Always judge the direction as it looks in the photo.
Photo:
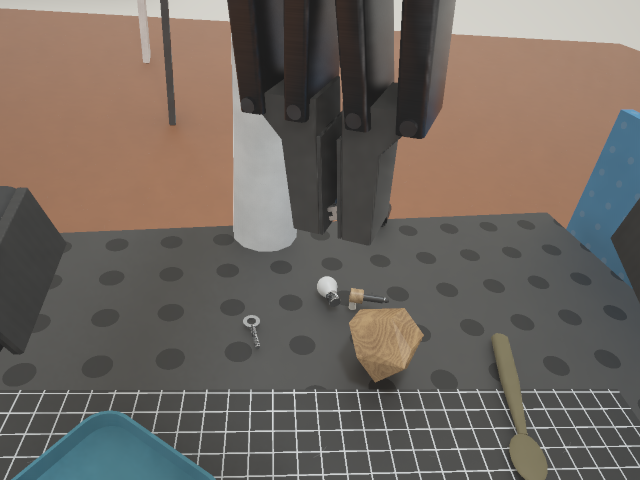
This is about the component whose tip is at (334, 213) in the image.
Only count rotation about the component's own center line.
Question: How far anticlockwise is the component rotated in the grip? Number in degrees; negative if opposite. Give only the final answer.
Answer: 19
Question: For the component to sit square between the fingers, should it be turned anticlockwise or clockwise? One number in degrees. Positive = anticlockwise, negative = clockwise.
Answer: -19
